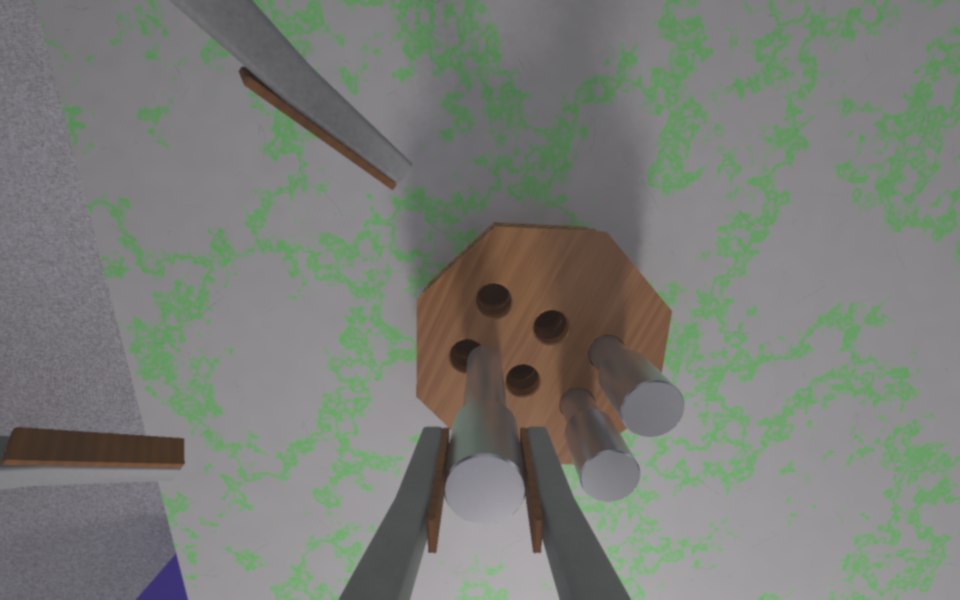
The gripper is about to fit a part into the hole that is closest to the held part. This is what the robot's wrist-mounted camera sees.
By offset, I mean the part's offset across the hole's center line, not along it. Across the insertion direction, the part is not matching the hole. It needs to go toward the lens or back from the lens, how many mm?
Toward the lens, 2.0 mm.
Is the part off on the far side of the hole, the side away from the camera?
Yes
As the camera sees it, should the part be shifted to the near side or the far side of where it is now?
the near side
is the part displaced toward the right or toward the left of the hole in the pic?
toward the right
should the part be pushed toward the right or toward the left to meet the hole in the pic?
toward the left
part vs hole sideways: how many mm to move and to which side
7.9 mm, left
